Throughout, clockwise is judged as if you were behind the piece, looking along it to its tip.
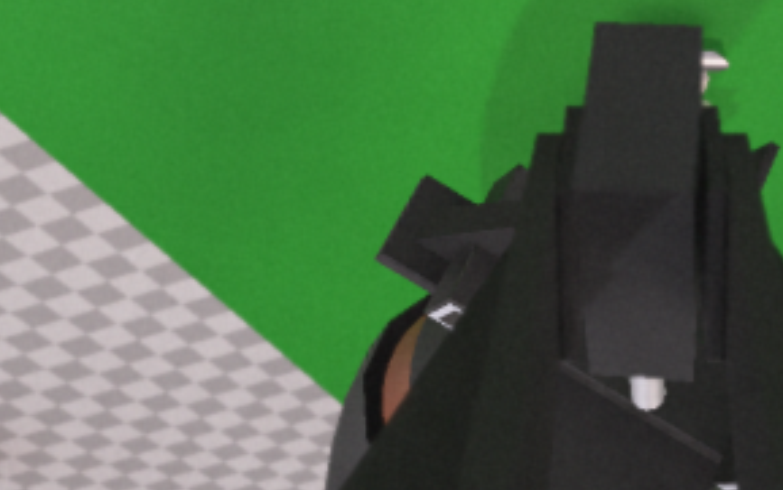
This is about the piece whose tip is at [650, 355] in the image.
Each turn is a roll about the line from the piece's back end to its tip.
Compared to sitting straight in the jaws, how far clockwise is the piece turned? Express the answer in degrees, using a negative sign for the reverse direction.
4.5
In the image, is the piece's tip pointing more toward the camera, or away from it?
away
